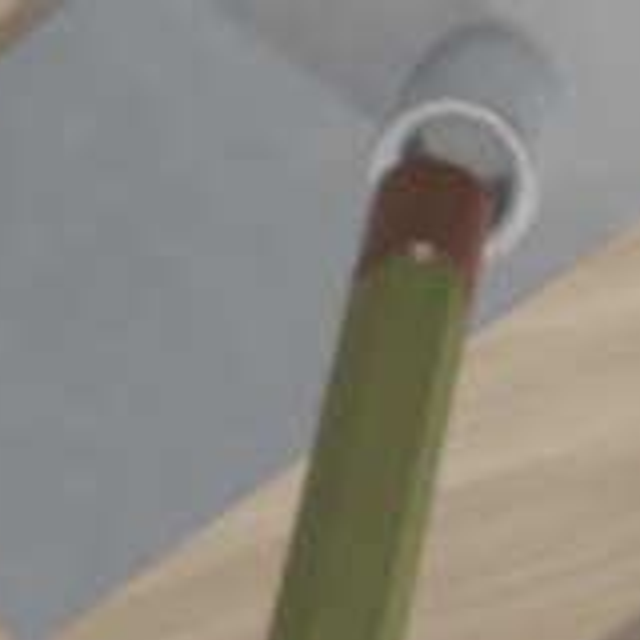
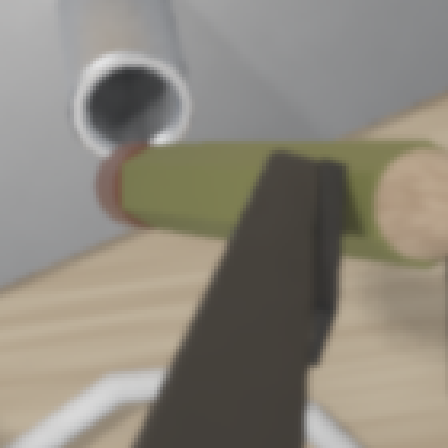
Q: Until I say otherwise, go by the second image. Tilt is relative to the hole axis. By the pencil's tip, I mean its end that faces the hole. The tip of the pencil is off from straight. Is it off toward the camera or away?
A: away

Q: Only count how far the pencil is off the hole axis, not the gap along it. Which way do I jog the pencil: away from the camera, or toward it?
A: toward

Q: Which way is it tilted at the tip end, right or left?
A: left

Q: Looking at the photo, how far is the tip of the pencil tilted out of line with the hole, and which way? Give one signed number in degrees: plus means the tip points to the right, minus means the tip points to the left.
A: -12°

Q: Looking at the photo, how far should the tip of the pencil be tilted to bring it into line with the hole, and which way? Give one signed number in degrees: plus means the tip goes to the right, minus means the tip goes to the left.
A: 12°

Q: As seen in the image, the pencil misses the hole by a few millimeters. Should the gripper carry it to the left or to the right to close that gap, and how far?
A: To the right, 1.0 mm

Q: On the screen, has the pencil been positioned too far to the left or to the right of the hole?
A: It has been positioned too far to the left.

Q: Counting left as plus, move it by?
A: -1.0 mm
